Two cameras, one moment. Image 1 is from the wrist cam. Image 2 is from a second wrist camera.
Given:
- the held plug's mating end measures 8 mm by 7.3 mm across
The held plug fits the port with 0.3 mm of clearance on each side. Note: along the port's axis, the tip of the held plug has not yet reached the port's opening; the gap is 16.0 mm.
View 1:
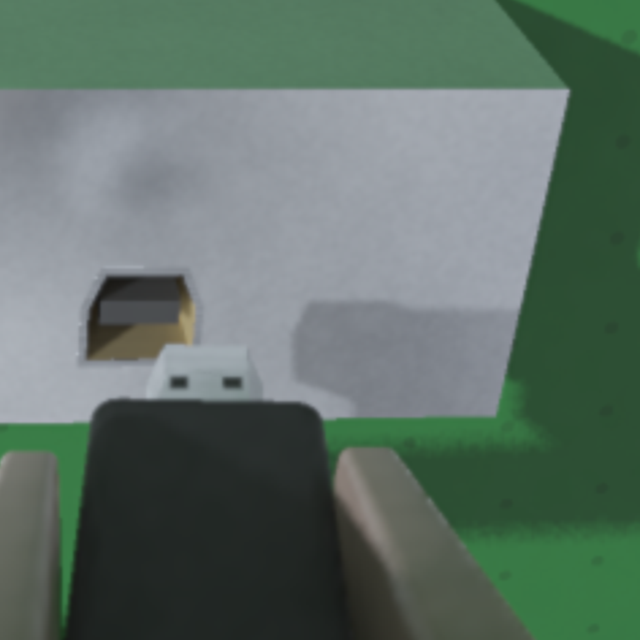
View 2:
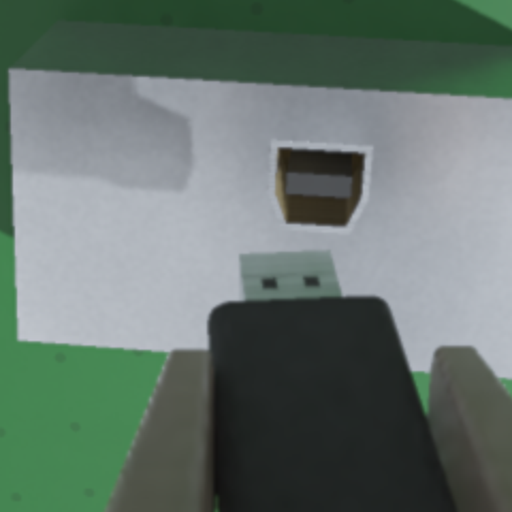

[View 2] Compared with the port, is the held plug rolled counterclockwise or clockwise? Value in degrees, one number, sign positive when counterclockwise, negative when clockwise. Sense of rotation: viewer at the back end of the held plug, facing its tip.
+3
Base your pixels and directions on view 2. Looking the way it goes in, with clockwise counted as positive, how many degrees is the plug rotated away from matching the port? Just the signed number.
-3
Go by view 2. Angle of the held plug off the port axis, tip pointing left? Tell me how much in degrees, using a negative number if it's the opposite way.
+9
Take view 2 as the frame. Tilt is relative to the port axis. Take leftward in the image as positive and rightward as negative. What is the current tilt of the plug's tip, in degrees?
9°
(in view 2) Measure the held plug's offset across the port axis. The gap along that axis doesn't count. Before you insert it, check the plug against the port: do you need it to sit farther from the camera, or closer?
Closer
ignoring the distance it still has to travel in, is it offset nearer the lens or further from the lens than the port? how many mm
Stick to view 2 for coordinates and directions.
further from the lens, 4 mm
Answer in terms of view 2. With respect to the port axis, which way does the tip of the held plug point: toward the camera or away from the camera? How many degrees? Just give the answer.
toward, 5°
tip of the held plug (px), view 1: [204, 390]
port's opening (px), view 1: [141, 317]
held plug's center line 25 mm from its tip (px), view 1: [205, 600]
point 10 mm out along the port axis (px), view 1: [156, 387]
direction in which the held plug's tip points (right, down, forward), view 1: [0.08, -0.48, 0.87]
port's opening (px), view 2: [318, 187]
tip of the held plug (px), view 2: [283, 286]
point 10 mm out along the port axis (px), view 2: [315, 224]
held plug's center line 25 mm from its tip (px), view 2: [316, 459]
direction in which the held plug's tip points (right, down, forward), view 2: [-0.05, -0.51, 0.86]
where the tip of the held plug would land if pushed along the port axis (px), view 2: [292, 222]
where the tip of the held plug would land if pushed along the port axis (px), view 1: [174, 275]
